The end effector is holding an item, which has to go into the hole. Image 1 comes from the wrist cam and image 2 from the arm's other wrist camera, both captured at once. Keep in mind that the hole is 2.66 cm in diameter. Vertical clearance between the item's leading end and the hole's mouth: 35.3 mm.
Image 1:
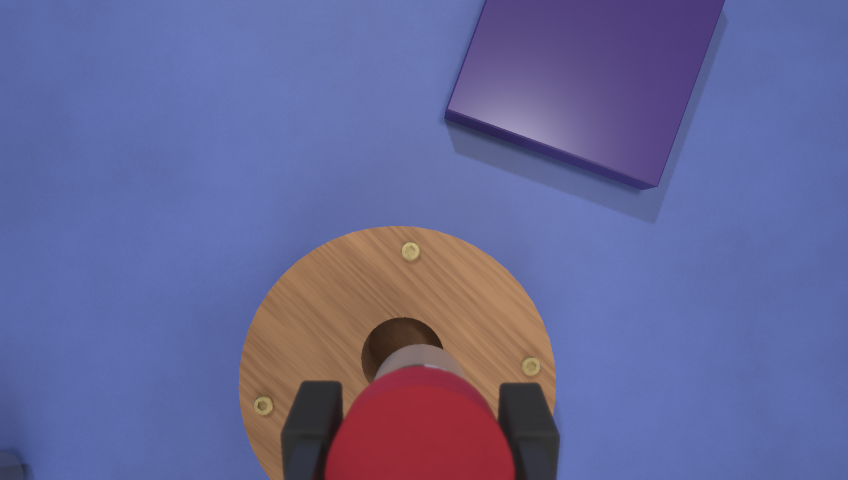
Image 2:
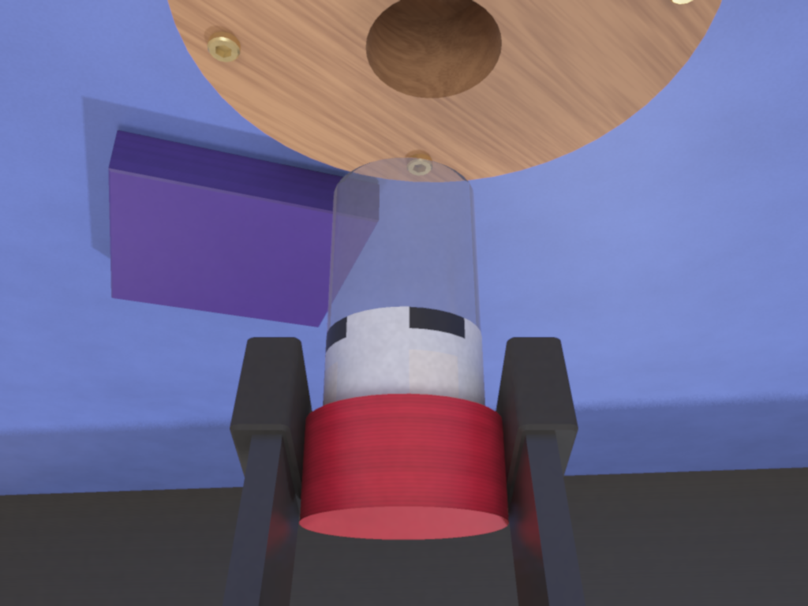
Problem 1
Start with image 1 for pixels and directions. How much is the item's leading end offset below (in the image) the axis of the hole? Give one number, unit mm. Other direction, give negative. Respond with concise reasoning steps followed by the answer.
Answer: Tip at [420, 391], hole at [402, 358]
Gap along the axis ≈ 35.3 mm
Pushed straight in, it lands at [421, 360]
Its miss has a component of 1.3 px down in the image
Scale that way ≈ 3.15 px/mm
Offset = 1.3 / 3.15 = 0.4 mm
Answer: +0.4

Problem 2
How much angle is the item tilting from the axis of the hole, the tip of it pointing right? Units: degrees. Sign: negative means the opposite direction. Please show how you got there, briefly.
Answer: Tip at [420, 391]
50 mm back along its center line: [420, 468]
If it were straight, that would be at [418, 478]
The difference has a component of 1.8 px right
At about 6.23 px/mm, that's 1.8 / 6.23 = 0.3 mm
Its back end leans asin(0.3 / 50) = 0° that way
Answer: 0

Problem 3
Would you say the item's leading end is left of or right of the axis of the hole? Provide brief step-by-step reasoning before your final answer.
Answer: Tip at [420, 391], hole at [402, 358]
Gap along the axis ≈ 35.3 mm
Pushed straight in, it lands at [421, 360]
Its miss has a component of 18.8 px right
Scale that way ≈ 3.15 px/mm
Offset = 18.8 / 3.15 = 6.0 mm
Answer: right

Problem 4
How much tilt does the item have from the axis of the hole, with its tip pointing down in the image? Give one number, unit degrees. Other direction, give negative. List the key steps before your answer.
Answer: Tip at [420, 391]
50 mm back along its center line: [420, 468]
If it were straight, that would be at [418, 478]
The difference has a component of 9.9 px up in the image
At about 6.24 px/mm, that's 9.9 / 6.24 = 1.6 mm
Its back end leans asin(1.6 / 50) = 2° that way, so its tip points down in the image
Answer: +2
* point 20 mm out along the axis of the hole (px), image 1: [399, 374]
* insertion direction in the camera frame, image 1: [0.00, 0.00, 1.00]
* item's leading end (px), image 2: [404, 196]
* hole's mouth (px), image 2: [433, 49]
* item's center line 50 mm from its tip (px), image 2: [404, 490]
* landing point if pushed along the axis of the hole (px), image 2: [403, 48]
